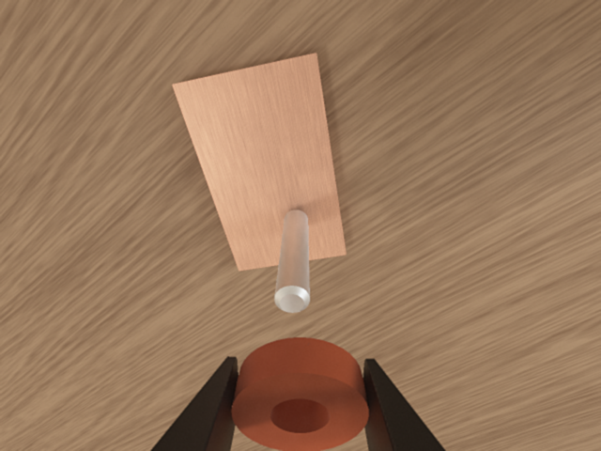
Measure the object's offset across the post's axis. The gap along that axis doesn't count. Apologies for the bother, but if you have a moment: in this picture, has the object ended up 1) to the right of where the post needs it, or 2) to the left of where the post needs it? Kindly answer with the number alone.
1
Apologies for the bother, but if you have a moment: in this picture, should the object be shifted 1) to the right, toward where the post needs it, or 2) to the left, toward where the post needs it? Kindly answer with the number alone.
2
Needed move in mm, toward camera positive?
5.9 mm
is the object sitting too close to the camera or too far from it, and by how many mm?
too far from the camera, 5.9 mm
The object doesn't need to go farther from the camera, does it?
No, it doesn't.
